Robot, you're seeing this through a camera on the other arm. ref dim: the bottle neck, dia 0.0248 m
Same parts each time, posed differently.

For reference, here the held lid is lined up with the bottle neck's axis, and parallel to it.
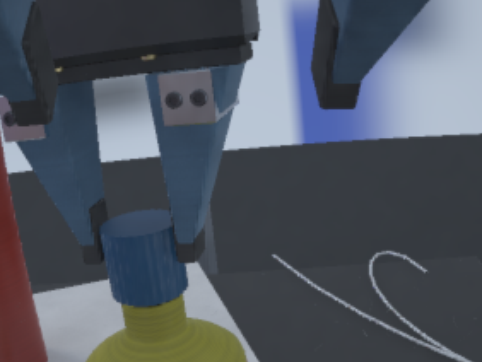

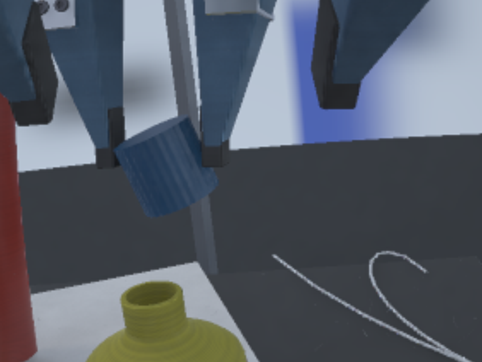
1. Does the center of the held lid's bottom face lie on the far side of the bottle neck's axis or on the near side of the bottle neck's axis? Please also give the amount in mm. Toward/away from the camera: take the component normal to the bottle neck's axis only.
2 mm to the far side
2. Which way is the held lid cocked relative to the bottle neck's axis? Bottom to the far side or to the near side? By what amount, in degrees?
2.9 deg to the near side
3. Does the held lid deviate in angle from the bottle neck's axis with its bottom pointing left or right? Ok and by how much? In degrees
17.1 deg right
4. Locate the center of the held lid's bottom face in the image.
(182,197)
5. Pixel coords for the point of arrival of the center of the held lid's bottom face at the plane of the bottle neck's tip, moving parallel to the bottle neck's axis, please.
(194,284)
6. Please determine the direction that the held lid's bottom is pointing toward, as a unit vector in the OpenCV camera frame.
[0.41, 0.85, 0.33]
